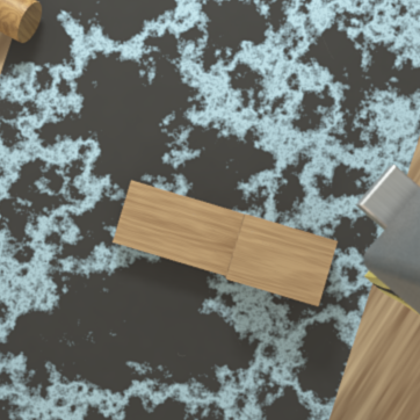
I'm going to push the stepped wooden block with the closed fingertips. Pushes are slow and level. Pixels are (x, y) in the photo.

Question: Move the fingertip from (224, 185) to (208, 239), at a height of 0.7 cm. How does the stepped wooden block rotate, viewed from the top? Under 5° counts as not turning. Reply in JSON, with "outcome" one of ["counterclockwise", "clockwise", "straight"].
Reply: {"outcome": "counterclockwise"}
